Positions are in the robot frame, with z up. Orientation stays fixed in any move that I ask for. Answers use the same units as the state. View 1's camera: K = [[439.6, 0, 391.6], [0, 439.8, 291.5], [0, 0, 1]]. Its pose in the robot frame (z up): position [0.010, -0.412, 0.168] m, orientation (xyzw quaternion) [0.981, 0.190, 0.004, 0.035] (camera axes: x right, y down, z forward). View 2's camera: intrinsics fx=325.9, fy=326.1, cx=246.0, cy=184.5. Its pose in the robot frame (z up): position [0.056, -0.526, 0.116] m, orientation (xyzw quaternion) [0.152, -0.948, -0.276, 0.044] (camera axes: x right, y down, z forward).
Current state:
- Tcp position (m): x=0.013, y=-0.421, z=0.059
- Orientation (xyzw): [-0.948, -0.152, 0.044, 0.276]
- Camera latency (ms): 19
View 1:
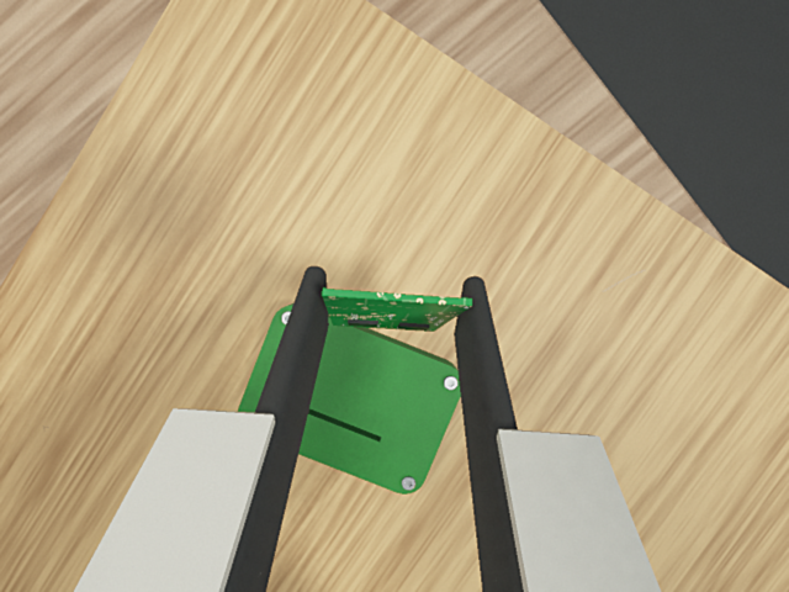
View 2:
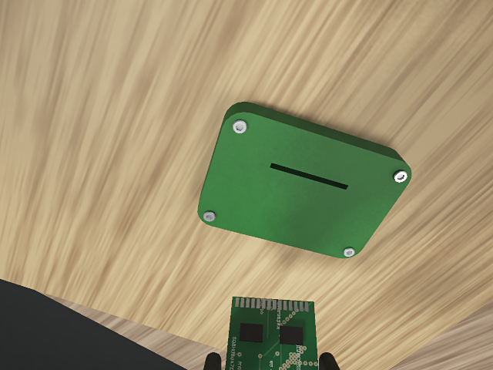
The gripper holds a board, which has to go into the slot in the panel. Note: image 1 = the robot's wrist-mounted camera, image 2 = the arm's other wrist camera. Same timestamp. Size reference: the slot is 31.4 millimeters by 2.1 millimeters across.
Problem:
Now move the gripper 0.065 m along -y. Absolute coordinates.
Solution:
x=0.013, y=-0.486, z=0.059
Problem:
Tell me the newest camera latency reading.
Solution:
19 ms
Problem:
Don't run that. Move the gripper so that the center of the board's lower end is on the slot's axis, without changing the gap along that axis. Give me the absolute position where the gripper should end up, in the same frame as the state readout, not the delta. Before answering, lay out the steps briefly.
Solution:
Now at x=0.013, y=-0.421, z=0.059
Move by x=0.000, y=-0.043, z=0.000
x: 0.013 + 0.000 = 0.013
y: -0.421 - 0.043 = -0.464
z: 0.059 + 0.000 = 0.059
Final answer: x=0.013, y=-0.464, z=0.059
